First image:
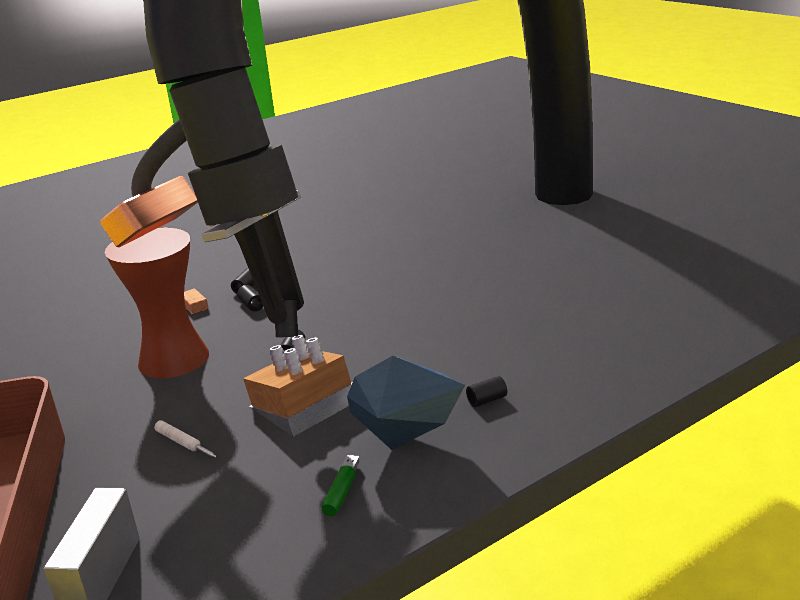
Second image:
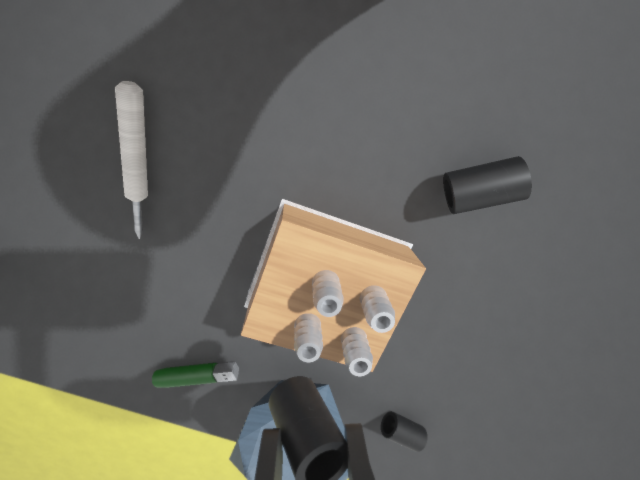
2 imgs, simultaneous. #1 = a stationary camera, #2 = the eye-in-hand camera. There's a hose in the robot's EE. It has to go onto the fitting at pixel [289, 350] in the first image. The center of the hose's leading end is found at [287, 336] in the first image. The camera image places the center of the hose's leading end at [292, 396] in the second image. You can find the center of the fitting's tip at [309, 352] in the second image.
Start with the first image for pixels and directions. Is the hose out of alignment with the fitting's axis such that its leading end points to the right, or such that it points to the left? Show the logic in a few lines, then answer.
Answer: Leading end at [287, 336]
20 mm back along its center line: [285, 308]
If it were straight, that would be at [279, 310]
The difference has a component of 6.5 px to the right
At about 1.45 px/mm, that's 6.5 / 1.45 = 4.5 mm
Its rear end leans asin(4.5 / 20) = 13° that way, so its leading end points to the left
Final answer: Left
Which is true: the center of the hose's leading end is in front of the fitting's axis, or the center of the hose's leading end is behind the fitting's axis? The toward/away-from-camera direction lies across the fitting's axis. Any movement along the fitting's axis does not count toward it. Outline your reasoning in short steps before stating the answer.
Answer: The first image: leading end at [287, 336], fitting at [289, 350]
The second image: leading end at [292, 396], fitting at [309, 352]
Let g be the gap along the axis, d the offset away from the first image's camera, and s the offset to the right in the first image
s ≈ 1.0 mm
In the first image it looks 9.8 mm out along the axis: 0.95 g + 0.3 d = 9.8
In the second image it looks -6.0 mm across the axis (right is positive): 0.77 d + 0.64 s = -6.0
Solving: g = 13.0 mm, d = -8.6 mm
Final answer: In front
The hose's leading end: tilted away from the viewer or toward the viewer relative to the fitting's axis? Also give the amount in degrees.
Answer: Toward, 15°
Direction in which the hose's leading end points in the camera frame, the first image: [0.07, 1.00, -0.01]
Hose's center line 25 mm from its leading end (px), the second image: [324, 465]
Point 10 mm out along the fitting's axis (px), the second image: [309, 373]
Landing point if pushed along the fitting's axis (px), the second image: [292, 368]
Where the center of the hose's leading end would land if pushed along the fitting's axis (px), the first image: [292, 353]
